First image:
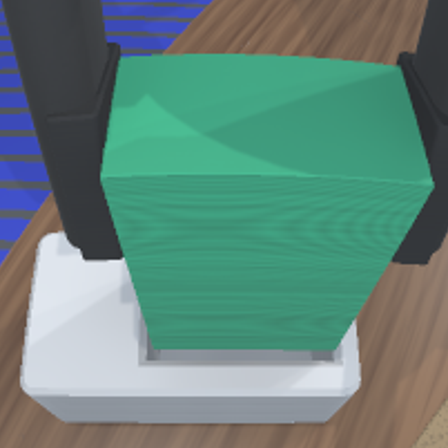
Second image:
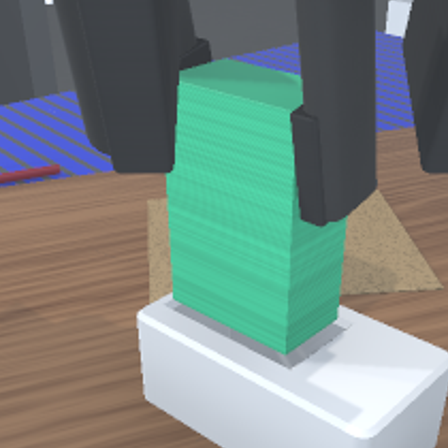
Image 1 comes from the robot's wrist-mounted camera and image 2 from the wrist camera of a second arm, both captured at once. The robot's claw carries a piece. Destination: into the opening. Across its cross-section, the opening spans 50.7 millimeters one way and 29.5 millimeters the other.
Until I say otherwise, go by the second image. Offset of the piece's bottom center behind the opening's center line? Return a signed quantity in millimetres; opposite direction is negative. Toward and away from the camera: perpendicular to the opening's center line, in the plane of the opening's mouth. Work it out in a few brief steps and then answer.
The second image: bottom at x=253, y=309, opening at x=257, y=313
The first image: bottom at x=244, y=303, opening at x=240, y=307
Let g be the gap along the axis, d the offset away from the second image's camera, and s the offset to the right in the second image
s ≈ -1.1 mm
In the second image it looks 1.3 mm out along the axis: 0.84 g + 0.54 d = 1.3
In the first image it looks 1.1 mm out along the axis: 0.41 g - 0.63 d - 0.66 s = 1.1
Solving: g = 1.4 mm, d = 0.3 mm
So: 0.3
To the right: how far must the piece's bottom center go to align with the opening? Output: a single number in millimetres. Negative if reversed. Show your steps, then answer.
Bottom at x=253, y=309, opening at x=257, y=313
Gap along the axis ≈ 1.4 mm
Pushed straight in, it lands at x=253, y=313
Its miss has a component of 3.4 px to the left
Scale that way ≈ 3.03 px/mm
Offset = 3.4 / 3.03 = 1.1 mm
So: 1.1
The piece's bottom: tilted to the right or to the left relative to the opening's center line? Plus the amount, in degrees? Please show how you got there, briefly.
Bottom at x=253, y=309
50 mm back along its center line: x=255, y=163
If it were straight, that would be at x=256, y=163
The difference has a component of 0.2 px to the left
At about 3.46 px/mm, that's 0.2 / 3.46 = 0.1 mm
Its tail end leans asin(0.1 / 50) = 0° that way
So: 0°
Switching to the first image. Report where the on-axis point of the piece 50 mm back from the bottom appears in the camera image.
x=257, y=193
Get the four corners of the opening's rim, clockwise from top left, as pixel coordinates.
x=150, y=260, x=327, y=261, x=335, y=358, x=145, y=358
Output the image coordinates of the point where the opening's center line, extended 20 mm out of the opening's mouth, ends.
x=243, y=272
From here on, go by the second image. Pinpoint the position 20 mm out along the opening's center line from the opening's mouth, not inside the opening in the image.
x=258, y=260
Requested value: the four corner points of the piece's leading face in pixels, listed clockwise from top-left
x=173, y=300, x=227, y=270, x=337, y=319, x=285, y=356
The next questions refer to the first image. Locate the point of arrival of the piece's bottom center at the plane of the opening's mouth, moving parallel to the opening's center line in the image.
x=244, y=305
